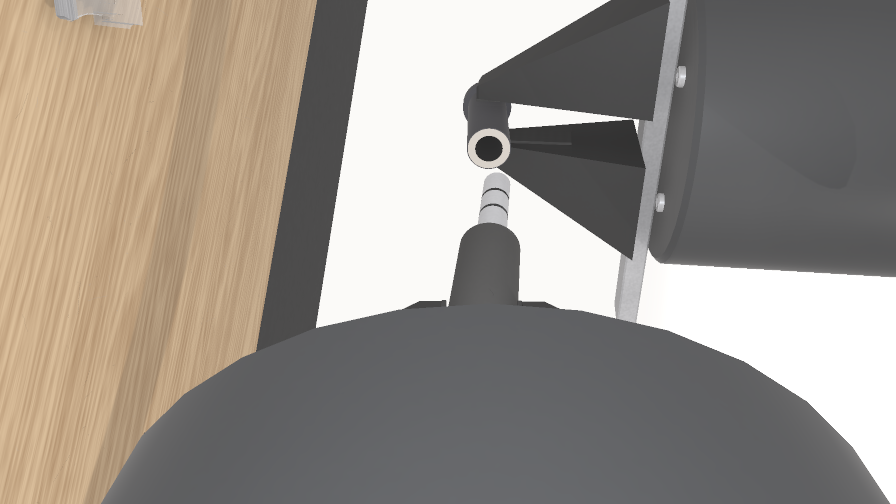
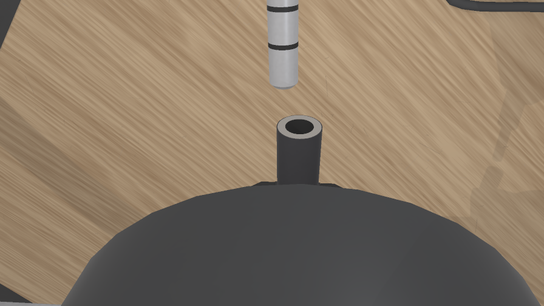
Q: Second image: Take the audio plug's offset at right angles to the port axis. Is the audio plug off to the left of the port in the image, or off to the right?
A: It's off to the left.
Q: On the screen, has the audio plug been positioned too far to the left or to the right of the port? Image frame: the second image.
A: It has been positioned too far to the left.
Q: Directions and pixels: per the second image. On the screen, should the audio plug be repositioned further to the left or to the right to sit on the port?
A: It should be repositioned further to the right.
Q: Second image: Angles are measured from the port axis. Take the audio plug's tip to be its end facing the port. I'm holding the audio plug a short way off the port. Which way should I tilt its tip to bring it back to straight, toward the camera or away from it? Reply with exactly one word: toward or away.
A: away
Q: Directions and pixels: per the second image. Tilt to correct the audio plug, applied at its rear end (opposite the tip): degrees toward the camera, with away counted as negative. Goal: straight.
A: 4°
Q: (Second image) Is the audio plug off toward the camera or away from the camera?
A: toward the camera
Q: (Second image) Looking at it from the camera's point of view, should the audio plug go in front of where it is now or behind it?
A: behind
